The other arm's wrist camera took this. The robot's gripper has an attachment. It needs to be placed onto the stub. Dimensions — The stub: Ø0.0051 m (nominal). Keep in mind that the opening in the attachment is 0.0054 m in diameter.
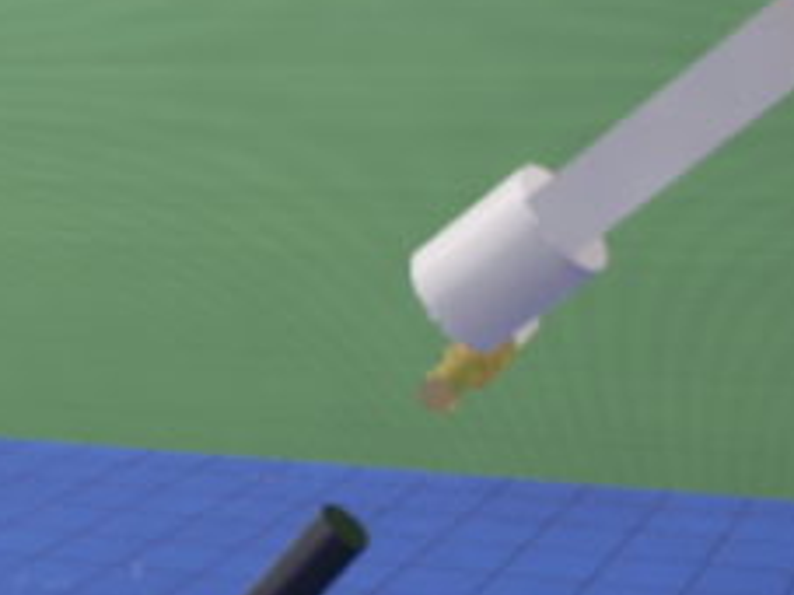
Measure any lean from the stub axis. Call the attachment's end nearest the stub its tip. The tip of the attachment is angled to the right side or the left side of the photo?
It is angled to the left side.
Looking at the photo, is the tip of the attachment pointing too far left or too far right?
It's pointing too far left.
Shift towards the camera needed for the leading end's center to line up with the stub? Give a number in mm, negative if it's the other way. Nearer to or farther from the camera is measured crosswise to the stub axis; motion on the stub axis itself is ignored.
-2.6
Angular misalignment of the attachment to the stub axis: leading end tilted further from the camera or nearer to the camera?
further
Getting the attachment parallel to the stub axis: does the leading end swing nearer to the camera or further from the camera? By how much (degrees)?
nearer, 8 deg
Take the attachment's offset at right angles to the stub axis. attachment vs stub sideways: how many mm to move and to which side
5.7 mm, right
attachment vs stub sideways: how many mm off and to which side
5.7 mm, left
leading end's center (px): (453, 303)
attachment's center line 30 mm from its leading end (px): (750, 71)
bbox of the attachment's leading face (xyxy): [409, 253, 495, 354]
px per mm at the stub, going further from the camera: 5.0
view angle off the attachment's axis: 65 deg
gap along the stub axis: 21.5 mm
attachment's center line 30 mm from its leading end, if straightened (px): (712, 15)
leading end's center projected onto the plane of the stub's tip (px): (286, 488)
